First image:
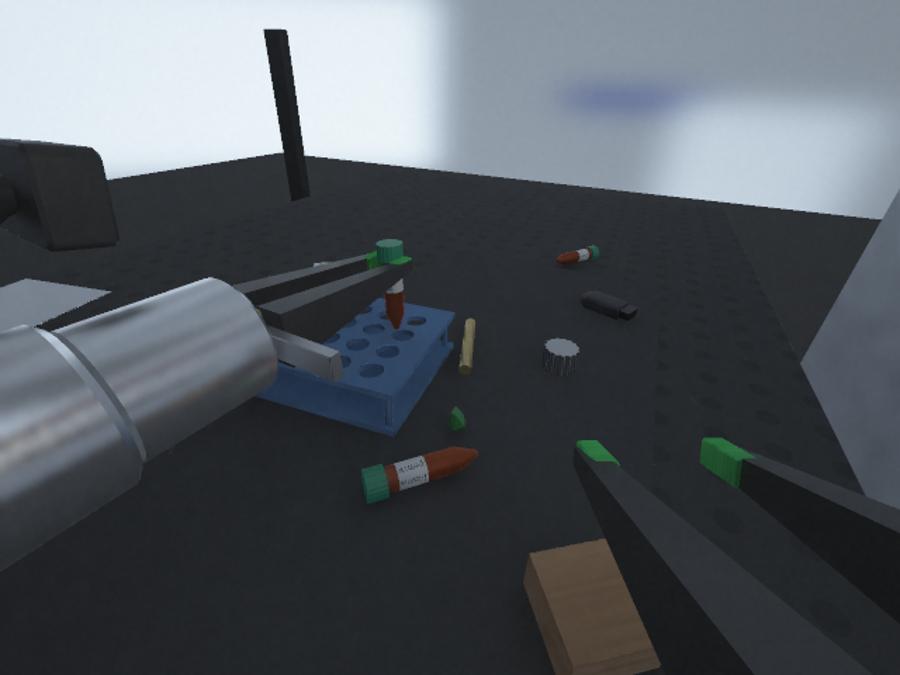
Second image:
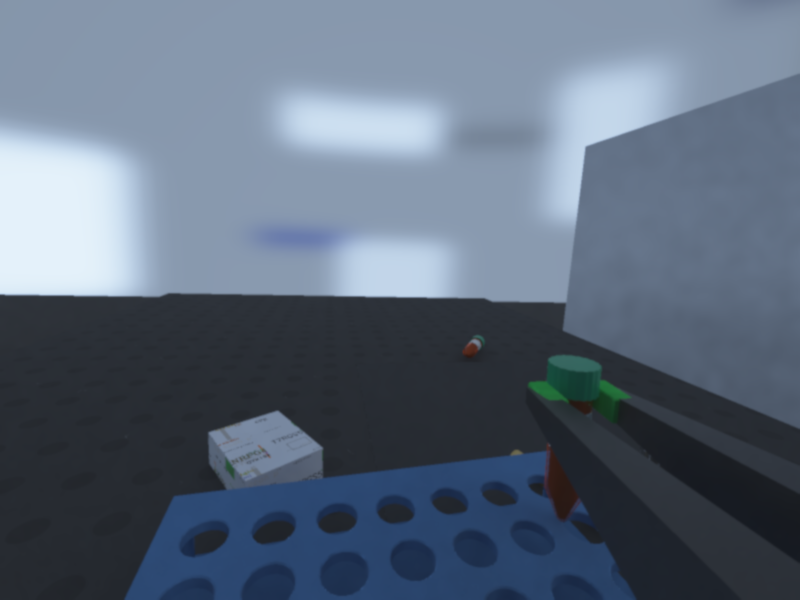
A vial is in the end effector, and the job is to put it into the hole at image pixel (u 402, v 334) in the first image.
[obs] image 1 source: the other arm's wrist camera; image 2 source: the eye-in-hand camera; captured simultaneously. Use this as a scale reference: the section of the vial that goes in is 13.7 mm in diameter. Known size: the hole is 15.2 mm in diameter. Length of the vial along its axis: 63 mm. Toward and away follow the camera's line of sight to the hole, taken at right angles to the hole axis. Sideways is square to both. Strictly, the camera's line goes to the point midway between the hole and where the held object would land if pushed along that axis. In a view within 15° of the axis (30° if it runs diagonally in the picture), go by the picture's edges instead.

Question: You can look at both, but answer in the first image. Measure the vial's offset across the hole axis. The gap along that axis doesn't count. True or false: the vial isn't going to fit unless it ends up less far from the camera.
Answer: True
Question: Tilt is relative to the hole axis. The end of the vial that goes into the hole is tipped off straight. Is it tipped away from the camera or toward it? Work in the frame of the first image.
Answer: toward
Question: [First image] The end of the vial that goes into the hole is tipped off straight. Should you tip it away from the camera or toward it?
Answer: away
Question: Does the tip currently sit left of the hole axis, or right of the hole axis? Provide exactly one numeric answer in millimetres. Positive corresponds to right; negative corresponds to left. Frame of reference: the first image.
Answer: -4
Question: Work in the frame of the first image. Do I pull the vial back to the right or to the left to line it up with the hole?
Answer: right
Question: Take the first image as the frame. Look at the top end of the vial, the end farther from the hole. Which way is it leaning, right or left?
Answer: Left
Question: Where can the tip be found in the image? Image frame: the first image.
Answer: (396, 329)
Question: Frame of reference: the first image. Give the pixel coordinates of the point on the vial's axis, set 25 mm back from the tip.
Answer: (394, 297)
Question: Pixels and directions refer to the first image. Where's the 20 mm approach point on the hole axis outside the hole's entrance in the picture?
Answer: (401, 309)
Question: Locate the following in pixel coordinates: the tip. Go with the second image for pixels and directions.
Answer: (561, 518)
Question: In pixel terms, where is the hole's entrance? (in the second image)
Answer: (584, 526)
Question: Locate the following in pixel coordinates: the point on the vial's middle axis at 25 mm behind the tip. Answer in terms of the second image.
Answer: (566, 459)
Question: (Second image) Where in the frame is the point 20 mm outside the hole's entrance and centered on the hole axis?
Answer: (591, 478)
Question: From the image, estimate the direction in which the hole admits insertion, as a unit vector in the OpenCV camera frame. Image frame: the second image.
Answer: [-0.05, 0.99, 0.15]
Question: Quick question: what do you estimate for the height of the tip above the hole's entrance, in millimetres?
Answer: 1 mm
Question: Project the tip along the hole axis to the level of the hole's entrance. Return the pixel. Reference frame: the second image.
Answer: (561, 519)
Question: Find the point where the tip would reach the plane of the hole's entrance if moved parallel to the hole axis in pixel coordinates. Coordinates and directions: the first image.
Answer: (396, 329)
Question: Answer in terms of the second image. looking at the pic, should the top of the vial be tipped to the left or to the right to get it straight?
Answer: right
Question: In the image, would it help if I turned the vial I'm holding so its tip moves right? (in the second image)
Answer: No
